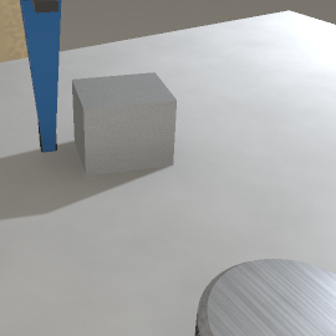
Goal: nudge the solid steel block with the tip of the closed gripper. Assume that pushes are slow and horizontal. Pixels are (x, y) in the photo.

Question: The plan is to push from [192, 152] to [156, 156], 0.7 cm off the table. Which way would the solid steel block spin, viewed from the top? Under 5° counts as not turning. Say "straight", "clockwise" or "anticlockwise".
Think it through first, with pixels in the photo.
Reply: In the photo, it goes mostly left.
The center of mass is at [121, 121]. Projected to the push's height, it's at [121, 145].
The push's line passes below the center of mass.
Pushing left, below the center of mass, turns it clockwise.
Answer: clockwise
